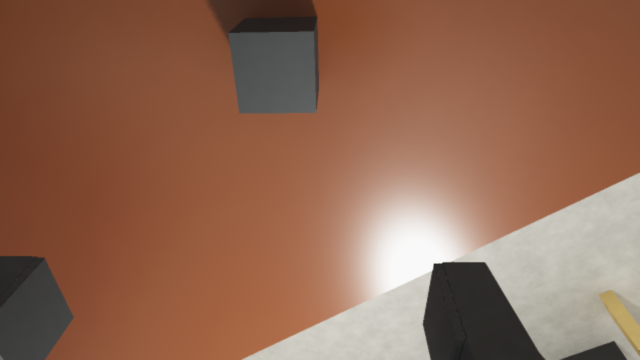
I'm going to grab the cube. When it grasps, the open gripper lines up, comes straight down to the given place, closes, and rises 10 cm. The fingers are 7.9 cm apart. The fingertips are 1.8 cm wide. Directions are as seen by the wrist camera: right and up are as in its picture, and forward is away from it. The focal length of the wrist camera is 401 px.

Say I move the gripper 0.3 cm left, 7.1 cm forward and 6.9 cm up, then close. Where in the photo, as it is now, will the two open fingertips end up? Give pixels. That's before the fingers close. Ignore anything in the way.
(169, 66) and (370, 65)

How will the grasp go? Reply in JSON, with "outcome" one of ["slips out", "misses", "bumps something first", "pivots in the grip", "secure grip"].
{"outcome": "secure grip"}

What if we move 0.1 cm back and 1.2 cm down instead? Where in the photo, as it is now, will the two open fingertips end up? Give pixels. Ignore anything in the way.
(57, 347) and (428, 355)

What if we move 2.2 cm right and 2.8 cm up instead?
(161, 159) and (530, 161)

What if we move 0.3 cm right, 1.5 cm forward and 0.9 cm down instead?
(111, 306) and (422, 311)

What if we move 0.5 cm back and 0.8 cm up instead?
(46, 254) and (433, 259)

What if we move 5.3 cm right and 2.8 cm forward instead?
(309, 261) and (590, 265)

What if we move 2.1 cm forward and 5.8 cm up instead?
(111, 53) and (405, 52)

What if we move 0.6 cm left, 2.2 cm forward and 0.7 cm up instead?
(91, 239) and (383, 242)
